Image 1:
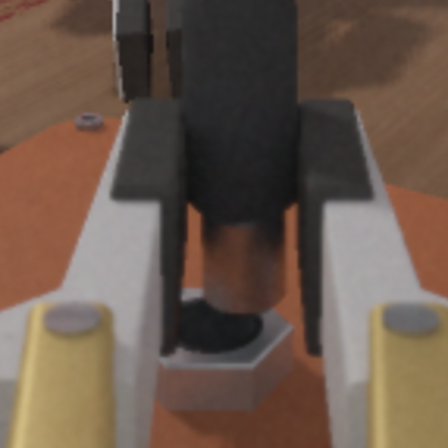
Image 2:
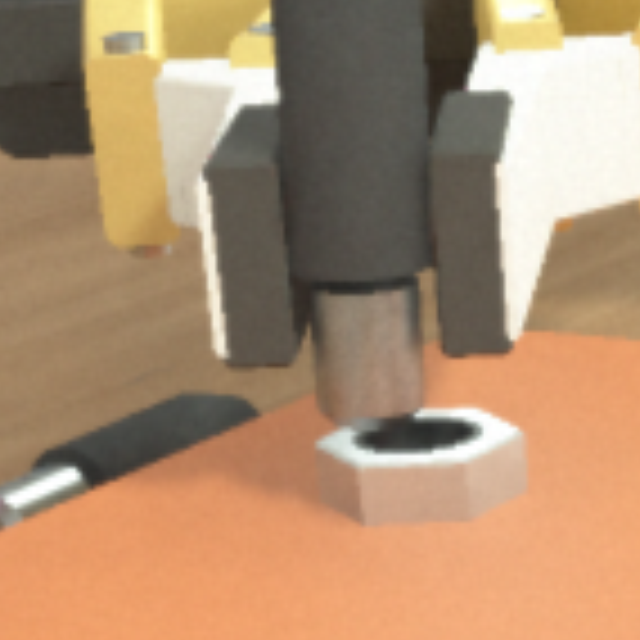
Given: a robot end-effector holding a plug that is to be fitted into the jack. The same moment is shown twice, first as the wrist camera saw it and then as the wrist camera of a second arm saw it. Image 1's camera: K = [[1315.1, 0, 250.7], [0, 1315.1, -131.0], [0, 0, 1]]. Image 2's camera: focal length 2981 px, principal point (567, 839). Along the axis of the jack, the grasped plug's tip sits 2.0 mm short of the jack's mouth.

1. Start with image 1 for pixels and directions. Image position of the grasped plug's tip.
(244, 301)
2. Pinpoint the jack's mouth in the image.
(211, 323)
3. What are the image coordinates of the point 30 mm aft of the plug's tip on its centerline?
(240, 65)
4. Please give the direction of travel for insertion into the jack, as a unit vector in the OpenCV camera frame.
[-0.01, 0.98, 0.21]
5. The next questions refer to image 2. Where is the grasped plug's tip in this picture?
(372, 421)
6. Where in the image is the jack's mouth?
(418, 435)
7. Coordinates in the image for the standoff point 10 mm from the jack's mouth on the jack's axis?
(409, 327)
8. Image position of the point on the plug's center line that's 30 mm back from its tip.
(350, 81)
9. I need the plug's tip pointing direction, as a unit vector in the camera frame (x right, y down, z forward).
[0.04, 0.93, 0.37]
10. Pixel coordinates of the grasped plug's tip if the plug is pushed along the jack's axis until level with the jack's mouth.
(374, 442)
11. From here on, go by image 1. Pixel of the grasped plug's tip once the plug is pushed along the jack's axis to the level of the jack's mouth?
(244, 316)
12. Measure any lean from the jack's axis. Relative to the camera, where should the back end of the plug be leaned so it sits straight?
Away from the camera
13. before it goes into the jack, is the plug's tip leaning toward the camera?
no
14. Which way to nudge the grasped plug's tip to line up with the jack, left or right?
Left
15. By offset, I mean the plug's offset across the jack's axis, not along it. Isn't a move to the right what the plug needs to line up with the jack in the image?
No
